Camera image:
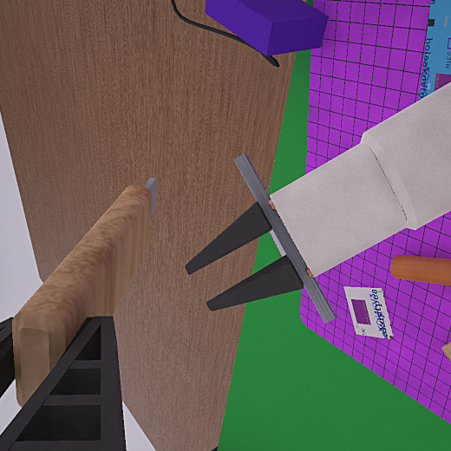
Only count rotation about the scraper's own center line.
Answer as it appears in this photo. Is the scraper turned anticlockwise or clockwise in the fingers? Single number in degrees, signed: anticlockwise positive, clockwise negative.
-10

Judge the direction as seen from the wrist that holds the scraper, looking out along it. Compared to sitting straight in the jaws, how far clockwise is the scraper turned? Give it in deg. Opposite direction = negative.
10

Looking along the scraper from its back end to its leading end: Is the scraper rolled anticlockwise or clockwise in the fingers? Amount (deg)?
clockwise, 10 deg

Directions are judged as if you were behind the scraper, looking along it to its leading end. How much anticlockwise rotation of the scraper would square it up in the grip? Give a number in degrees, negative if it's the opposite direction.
10
